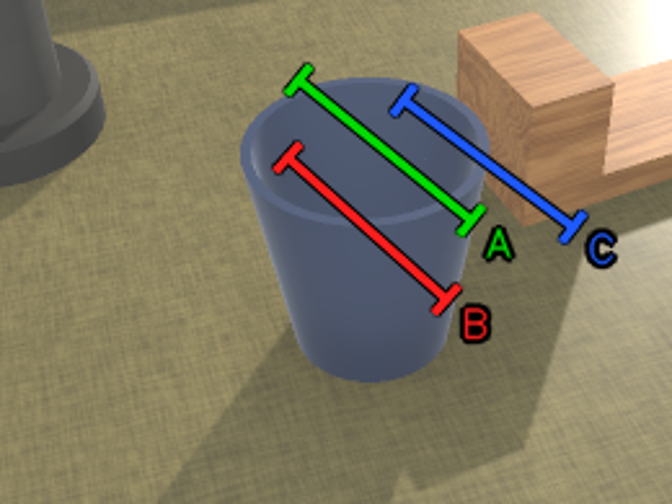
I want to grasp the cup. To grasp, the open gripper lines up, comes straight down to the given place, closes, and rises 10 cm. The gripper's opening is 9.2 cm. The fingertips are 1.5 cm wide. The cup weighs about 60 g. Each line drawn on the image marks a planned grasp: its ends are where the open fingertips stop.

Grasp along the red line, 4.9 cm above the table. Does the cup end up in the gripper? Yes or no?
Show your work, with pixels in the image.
Open fingertips: (287, 157) and (446, 299)
Way in: clear.
The fingers overlap it by 3.2 cm from their tips.
Width at the pads: 7.9 cm
Once gripped, the pads press on it about 5° from head-on.
Weight: about 60 g
Center of mass: (369, 247), 0.2 cm horizontally from the middle of where it's gripped
The pads can hold that.
Answer: Yes
